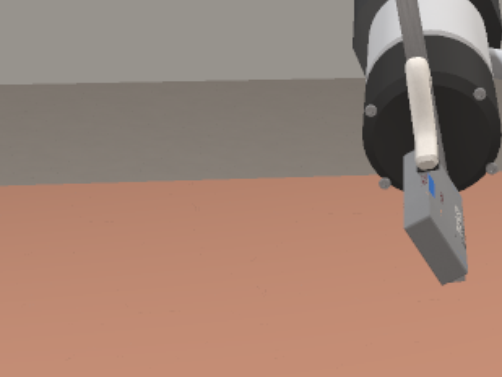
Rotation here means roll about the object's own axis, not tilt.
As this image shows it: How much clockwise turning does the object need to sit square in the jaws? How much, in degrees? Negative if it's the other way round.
21.2
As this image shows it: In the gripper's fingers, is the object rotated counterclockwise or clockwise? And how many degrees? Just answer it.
counterclockwise, 21.2°
